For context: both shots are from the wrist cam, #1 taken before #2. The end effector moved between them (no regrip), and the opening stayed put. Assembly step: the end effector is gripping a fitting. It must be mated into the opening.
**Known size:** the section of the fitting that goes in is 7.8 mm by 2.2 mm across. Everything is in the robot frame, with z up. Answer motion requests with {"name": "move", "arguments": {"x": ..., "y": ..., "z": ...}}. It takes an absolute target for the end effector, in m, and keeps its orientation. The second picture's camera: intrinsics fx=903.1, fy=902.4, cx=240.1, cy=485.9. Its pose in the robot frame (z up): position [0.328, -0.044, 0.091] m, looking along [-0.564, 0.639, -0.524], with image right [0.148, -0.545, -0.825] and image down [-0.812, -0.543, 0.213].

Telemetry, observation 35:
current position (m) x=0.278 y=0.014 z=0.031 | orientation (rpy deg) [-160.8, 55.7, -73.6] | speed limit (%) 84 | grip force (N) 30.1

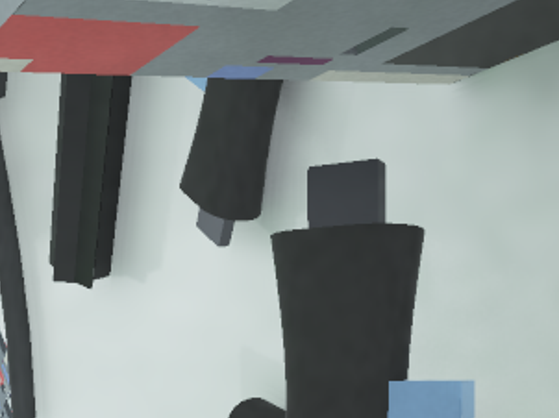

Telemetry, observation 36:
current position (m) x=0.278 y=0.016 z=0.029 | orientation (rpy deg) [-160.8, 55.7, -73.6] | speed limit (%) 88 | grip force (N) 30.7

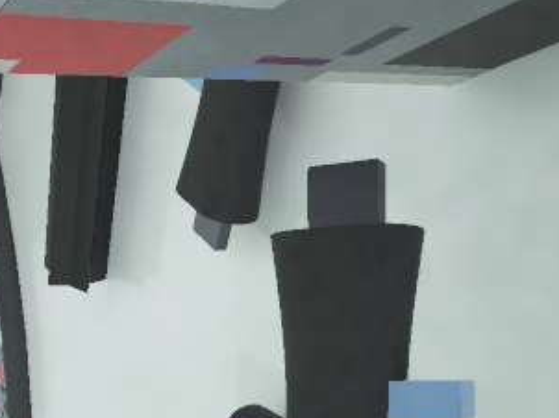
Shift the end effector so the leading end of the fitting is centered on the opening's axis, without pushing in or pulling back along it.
{"name": "move", "arguments": {"x": 0.280, "y": 0.012, "z": 0.027}}
